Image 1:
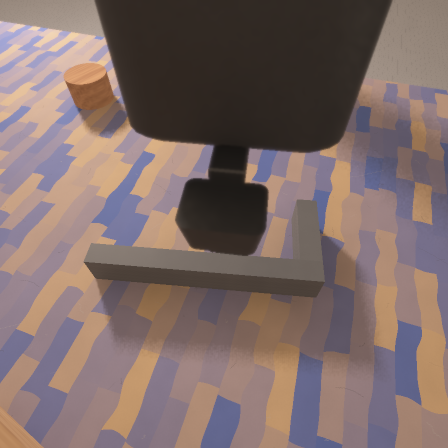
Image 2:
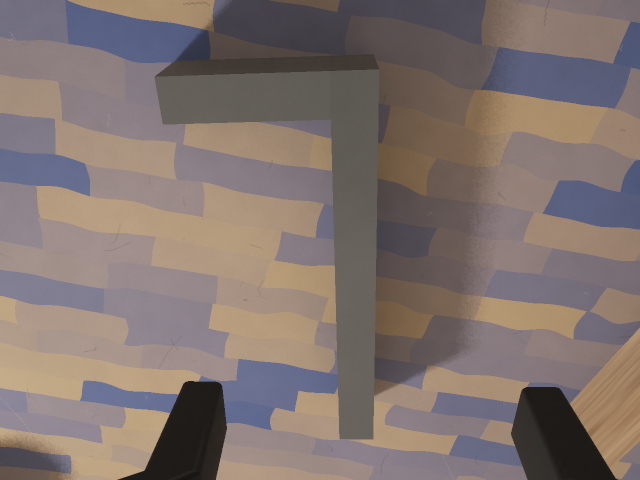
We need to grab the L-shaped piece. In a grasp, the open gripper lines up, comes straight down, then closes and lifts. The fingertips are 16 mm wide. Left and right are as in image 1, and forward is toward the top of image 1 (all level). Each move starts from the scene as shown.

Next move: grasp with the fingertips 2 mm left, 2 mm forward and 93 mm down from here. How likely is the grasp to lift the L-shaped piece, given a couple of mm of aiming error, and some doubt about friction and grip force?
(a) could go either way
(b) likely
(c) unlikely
b

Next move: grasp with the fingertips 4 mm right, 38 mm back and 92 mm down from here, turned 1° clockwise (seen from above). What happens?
A finger hits the L-shaped piece on the way in.

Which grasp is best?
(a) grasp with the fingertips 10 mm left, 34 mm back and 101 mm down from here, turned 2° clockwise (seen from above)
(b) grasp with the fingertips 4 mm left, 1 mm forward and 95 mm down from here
(b)

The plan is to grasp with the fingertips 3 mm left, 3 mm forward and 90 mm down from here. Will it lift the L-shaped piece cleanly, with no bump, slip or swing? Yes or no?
Yes

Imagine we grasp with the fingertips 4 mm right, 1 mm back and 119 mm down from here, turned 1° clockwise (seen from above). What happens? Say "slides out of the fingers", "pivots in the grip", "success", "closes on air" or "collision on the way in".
collision on the way in

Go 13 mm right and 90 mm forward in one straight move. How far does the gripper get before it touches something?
All the way

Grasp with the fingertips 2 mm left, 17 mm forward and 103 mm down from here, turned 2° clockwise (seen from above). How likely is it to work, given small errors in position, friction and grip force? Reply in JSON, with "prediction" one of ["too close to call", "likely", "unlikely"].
{"prediction": "likely"}

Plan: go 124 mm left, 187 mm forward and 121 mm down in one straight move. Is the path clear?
No.
